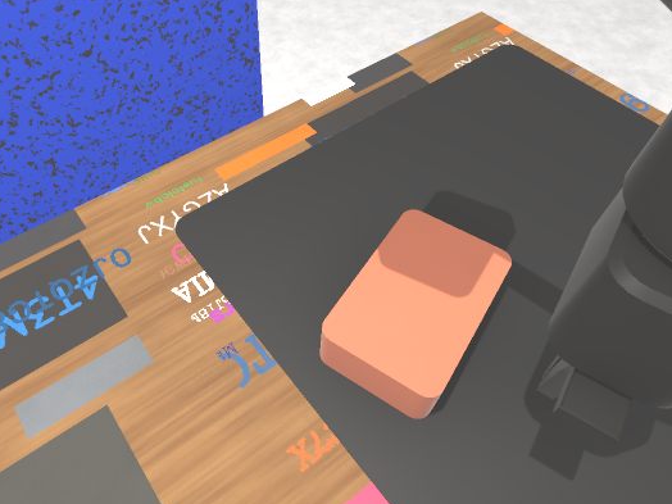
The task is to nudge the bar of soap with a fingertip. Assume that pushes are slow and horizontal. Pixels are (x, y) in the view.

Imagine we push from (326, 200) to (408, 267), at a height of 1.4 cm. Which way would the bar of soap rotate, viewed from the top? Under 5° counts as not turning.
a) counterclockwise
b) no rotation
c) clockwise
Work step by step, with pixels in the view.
In the view, it goes mostly right.
The center of mass is at (415, 306).
The push's line passes above the center of mass.
Pushing right, above the center of mass, turns it clockwise.
Answer: c
